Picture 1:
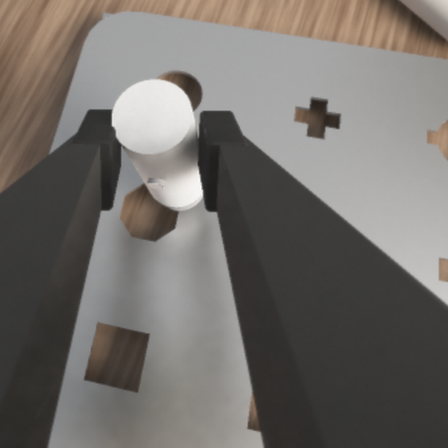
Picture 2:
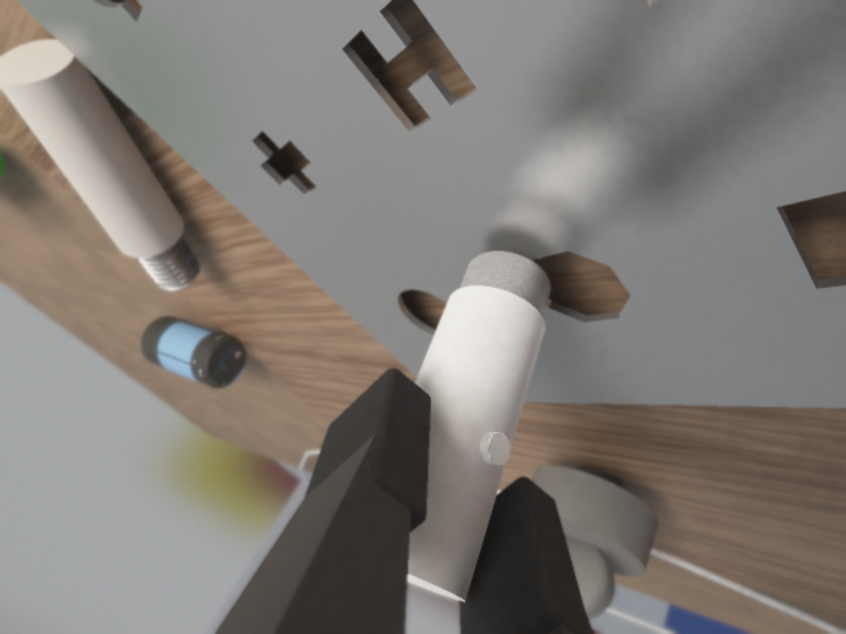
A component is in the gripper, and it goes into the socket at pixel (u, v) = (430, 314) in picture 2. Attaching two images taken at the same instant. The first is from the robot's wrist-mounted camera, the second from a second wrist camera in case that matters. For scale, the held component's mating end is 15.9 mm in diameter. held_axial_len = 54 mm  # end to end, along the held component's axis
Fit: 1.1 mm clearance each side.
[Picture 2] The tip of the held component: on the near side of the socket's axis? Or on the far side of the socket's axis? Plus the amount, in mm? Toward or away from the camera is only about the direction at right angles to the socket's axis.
near side, 33 mm
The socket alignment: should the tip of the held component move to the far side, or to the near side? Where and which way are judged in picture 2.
far side
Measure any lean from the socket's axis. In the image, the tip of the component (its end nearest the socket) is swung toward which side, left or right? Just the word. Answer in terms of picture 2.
left
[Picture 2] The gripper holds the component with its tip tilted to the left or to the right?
The tip is tilted to the left.
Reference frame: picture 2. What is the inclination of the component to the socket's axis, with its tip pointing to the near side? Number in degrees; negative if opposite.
1
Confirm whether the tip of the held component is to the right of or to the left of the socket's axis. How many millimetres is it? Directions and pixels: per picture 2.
right, 11 mm
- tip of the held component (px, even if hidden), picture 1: (180, 186)
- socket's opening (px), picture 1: (176, 93)
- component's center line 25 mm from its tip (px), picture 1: (169, 159)
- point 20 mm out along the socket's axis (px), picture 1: (176, 62)
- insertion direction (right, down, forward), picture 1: [0.03, 0.41, 0.91]
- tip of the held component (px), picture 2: (509, 277)
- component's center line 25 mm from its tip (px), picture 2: (468, 394)
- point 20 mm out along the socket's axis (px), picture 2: (390, 381)
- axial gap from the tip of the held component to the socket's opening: 3 mm
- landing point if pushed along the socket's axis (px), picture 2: (514, 268)
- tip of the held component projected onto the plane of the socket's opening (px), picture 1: (180, 188)
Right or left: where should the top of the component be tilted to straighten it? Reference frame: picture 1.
right
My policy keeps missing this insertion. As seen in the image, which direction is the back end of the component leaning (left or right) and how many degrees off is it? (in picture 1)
Left, 7 degrees
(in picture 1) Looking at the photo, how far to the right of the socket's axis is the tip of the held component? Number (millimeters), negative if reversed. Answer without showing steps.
2
